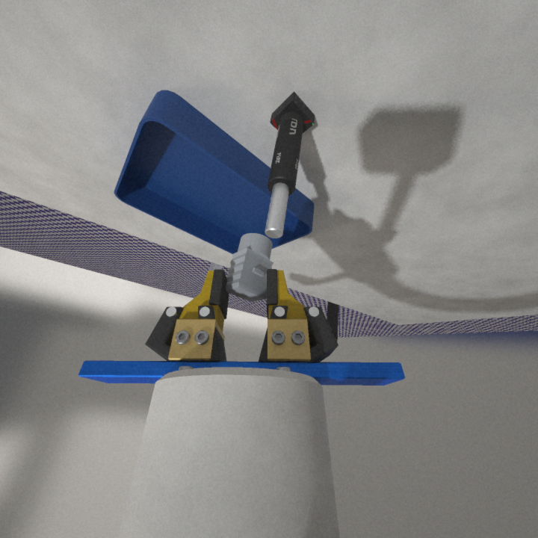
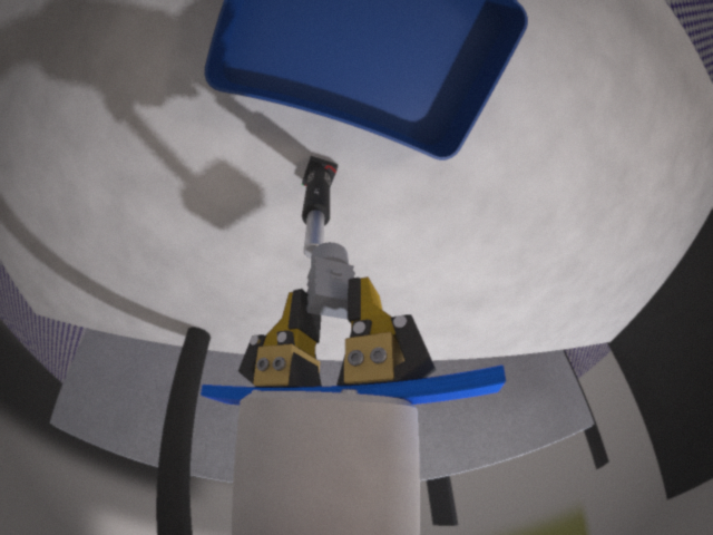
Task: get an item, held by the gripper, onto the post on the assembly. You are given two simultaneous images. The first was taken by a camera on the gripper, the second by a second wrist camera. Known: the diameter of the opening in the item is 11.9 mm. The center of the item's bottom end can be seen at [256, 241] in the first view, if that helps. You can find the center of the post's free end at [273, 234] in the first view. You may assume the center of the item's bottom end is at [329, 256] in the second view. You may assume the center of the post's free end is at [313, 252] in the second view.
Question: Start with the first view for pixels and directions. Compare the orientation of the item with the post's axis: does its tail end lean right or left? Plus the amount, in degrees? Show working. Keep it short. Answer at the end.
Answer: Leading end at [256, 241]
30 mm back along its center line: [246, 289]
If it were straight, that would be at [247, 289]
The difference has a component of 1.0 px left
At about 1.86 px/mm, that's 1.0 / 1.86 = 0.5 mm
Its tail end leans asin(0.5 / 30) = 1° that way, so its leading end points right
=> 1° left
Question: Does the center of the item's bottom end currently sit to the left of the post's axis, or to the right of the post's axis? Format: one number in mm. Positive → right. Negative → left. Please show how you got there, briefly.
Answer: Leading end at [256, 241], post at [273, 234]
Gap along the axis ≈ 7.0 mm
Pushed straight on, it lands at [258, 231]
Its miss has a component of 15.1 px left
Scale that way ≈ 1.65 px/mm
Offset = 15.1 / 1.65 = 9.2 mm
=> -9.2
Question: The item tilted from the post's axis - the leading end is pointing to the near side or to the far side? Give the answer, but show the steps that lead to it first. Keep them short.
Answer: If it were straight, the item would be seen about 62° from end-on
It's seen about 60° from end-on
Its tail end leans 62 - 60 = 2° to the near side, so its leading end points to the far side
=> far side
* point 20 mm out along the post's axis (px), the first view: [268, 264]
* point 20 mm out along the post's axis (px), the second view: [311, 278]
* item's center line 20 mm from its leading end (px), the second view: [330, 284]
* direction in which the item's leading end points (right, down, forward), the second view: [-0.09, -0.71, 0.70]
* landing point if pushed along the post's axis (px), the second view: [329, 247]
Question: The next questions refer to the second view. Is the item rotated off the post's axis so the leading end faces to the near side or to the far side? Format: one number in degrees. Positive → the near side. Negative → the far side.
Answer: 2
